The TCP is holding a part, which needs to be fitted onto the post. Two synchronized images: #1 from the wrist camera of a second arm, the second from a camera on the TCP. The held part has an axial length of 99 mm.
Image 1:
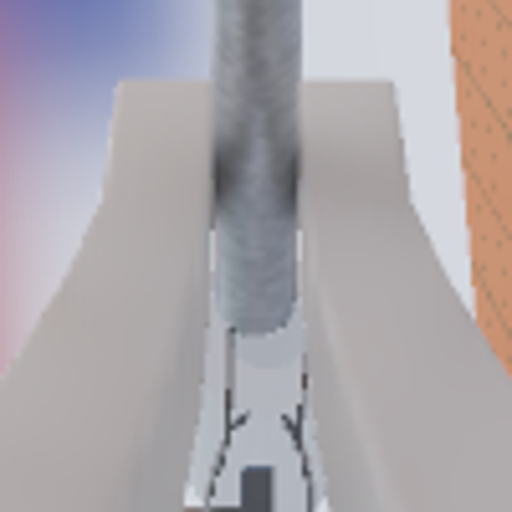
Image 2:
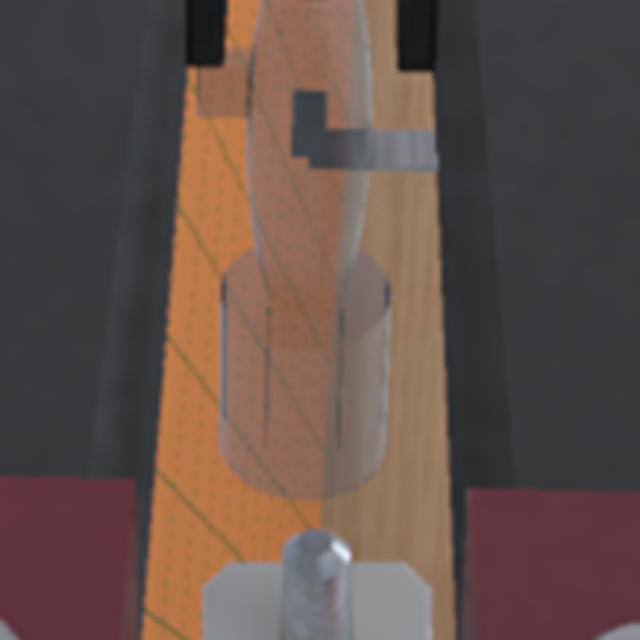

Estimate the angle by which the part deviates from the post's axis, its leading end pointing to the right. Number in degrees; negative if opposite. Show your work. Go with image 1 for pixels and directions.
Leading end at (269, 332)
20 mm back along its center line: (261, 484)
If it were straight, that would be at (268, 475)
The difference has a component of 7.0 px to the left
At about 13.72 px/mm, that's 7.0 / 13.72 = 0.5 mm
Its back end leans asin(0.5 / 20) = 1° that way, so its leading end points to the right
Final answer: 1
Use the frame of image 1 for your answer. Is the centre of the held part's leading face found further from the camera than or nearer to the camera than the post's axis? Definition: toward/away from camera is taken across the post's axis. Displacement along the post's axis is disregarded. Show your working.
Image 1: leading end at (269, 332), post at (255, 309)
Image 2: leading end at (302, 442), post at (315, 542)
Let g be the gap along the axis, d the offset away from image 1's camera, and s the offset to the right in image 1
s ≈ 0.9 mm
In image 1 it looks 1.5 mm out along the axis: 0.51 g - 0.86 d = 1.5
In image 2 it looks 7.0 mm out along the axis: 0.72 g + 0.69 d = 7.0
Solving: g = 7.3 mm, d = 2.6 mm
Final answer: further
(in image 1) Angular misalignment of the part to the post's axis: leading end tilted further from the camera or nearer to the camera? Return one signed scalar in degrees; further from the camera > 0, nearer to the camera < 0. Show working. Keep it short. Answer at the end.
Leading end at (269, 332)
20 mm back along its center line: (261, 484)
If it were straight, that would be at (268, 475)
The difference has a component of 8.5 px nearer to the camera
At about 13.09 px/mm, that's 8.5 / 13.09 = 0.6 mm
Its back end leans asin(0.6 / 20) = 2° that way, so its leading end points further from the camera
Final answer: 2
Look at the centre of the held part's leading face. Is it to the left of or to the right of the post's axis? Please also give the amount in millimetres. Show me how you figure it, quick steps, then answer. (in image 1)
Leading end at (269, 332), post at (255, 309)
Gap along the axis ≈ 7.2 mm
Pushed straight on, it lands at (269, 274)
Its miss has a component of 13.6 px to the right
Scale that way ≈ 15.54 px/mm
Offset = 13.6 / 15.54 = 0.9 mm
Final answer: right, 0.9 mm
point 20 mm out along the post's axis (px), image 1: (255, 460)
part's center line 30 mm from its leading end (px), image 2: (309, 112)
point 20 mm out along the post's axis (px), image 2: (313, 327)
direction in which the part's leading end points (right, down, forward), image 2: [-0.01, 0.89, 0.45]
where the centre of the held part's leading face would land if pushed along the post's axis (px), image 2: (303, 517)
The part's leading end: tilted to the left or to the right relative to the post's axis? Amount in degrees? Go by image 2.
left, 1°
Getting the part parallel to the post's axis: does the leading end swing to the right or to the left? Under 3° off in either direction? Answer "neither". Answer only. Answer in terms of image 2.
neither
